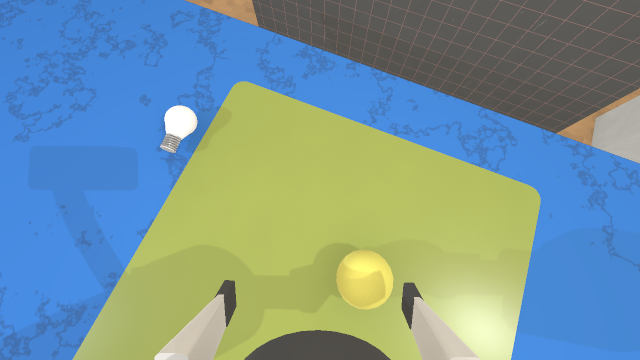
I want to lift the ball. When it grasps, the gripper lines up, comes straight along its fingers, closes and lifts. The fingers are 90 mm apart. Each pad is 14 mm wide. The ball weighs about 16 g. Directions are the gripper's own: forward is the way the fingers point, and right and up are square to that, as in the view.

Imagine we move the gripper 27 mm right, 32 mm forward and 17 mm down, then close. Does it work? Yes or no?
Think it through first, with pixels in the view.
Open fingertips: (292, 285) and (427, 287)
Their height above the table: 15 mm
Way in: clear.
The fingers overlap it by 19 mm from their tips.
Width at the pads: 36 mm
Once gripped, the pads press on it head-on.
Weight: about 16 g
Center of mass: (364, 278)
The pads can hold that.
Answer: Yes

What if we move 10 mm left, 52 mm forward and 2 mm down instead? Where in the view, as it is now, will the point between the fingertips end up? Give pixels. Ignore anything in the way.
(305, 250)

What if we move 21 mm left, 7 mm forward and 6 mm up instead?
(282, 275)
